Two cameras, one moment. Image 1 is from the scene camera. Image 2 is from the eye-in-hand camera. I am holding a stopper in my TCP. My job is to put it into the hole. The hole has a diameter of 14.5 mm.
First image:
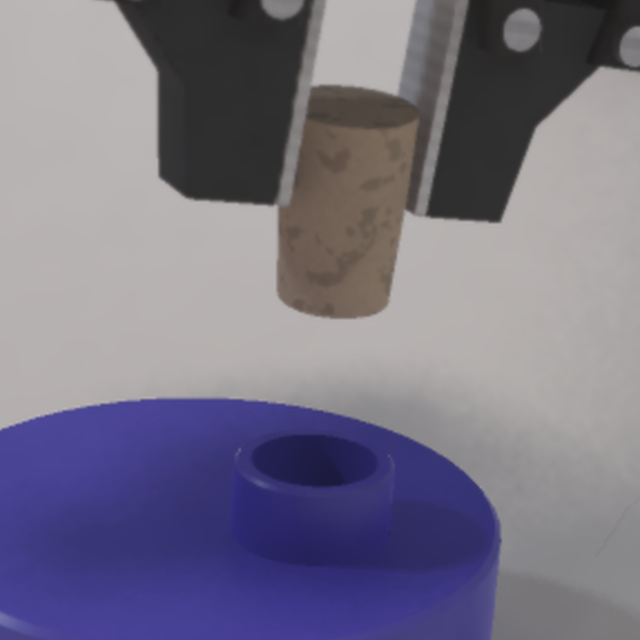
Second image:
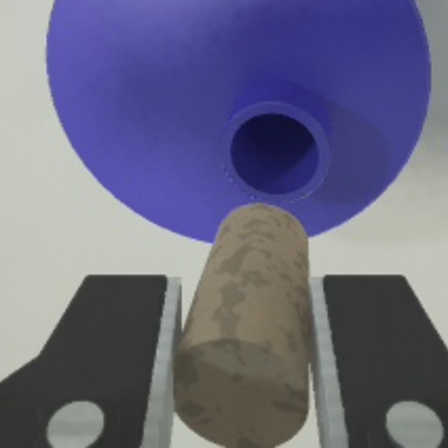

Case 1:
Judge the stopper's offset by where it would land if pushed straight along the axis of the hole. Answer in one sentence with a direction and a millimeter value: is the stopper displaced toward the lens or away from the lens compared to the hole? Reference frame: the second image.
It is displaced 1.2 mm away from the lens.
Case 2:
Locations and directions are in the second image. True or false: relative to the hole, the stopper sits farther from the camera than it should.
True
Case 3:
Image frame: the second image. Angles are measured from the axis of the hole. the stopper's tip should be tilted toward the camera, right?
no
